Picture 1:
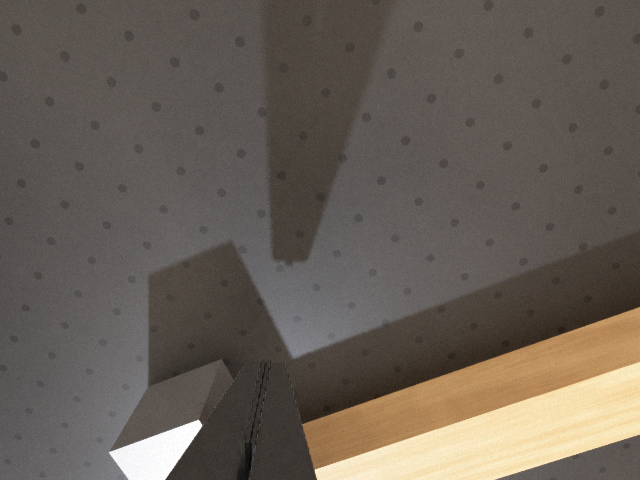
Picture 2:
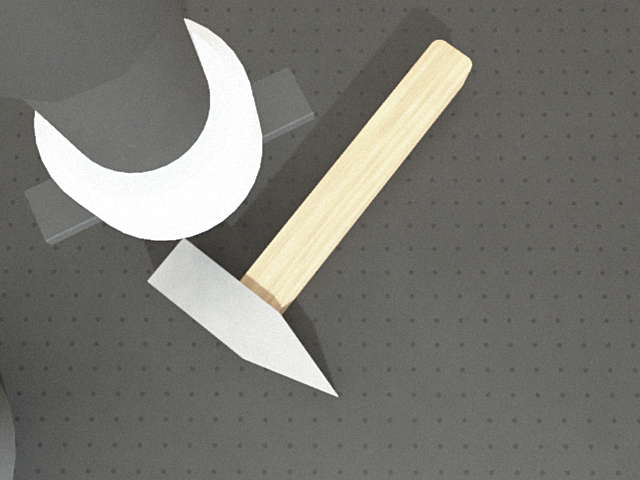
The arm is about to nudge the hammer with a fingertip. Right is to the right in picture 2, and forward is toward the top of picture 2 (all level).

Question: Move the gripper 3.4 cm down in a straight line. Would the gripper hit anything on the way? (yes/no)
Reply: yes
